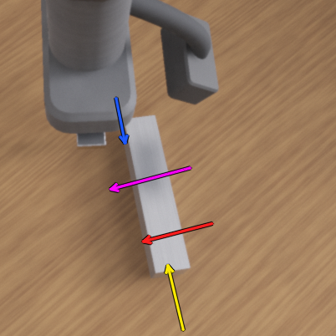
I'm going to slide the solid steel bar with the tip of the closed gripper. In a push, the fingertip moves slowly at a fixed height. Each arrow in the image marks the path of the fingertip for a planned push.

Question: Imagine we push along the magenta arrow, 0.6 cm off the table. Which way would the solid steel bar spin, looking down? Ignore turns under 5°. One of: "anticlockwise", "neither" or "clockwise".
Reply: anticlockwise
